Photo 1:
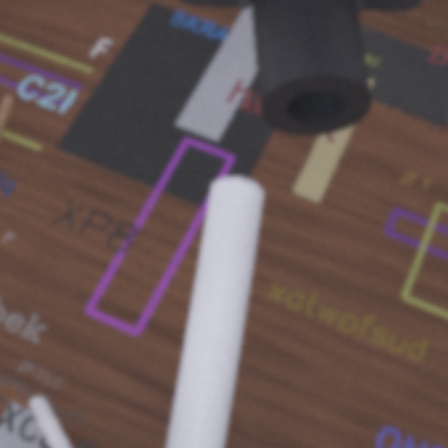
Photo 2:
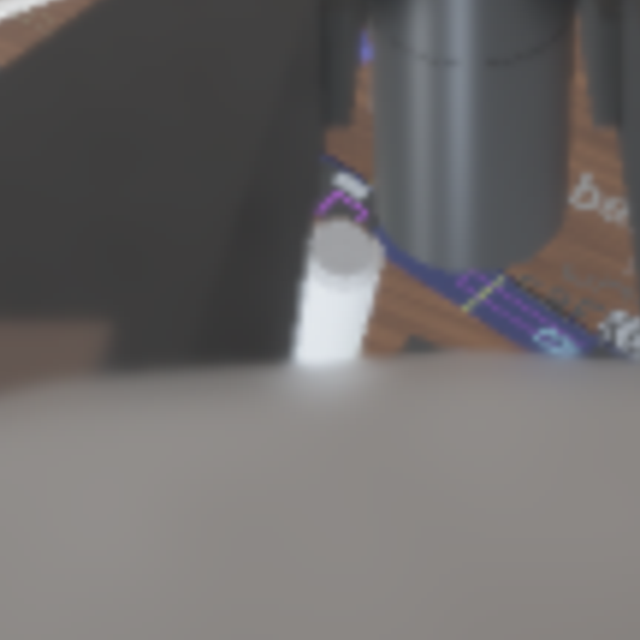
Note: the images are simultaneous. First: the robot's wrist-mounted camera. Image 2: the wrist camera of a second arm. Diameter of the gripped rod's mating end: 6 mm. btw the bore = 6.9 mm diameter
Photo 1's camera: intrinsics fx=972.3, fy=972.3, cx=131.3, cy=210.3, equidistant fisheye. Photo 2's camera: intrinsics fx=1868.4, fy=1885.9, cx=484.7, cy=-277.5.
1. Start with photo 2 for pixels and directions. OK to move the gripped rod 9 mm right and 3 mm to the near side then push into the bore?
No. Swing the gripped rod's rear end 10 degrees right and 9 degrees to the near side, pivoting on its tip. Then make that move, and push it straight in.
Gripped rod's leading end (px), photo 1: (238, 183)
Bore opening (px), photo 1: (316, 107)
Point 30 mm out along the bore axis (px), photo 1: (340, 354)
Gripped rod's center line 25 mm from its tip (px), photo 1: (203, 401)
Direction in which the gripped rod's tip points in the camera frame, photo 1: [0.18, -0.94, 0.30]
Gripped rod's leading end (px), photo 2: (343, 249)
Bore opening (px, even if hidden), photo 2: (471, 196)
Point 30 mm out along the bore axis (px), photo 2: (471, 471)
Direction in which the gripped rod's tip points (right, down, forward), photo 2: [0.19, -0.73, -0.66]
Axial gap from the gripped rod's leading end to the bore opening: 9 mm
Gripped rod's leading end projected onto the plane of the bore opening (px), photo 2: (338, 164)
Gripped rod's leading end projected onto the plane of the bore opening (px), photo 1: (234, 119)
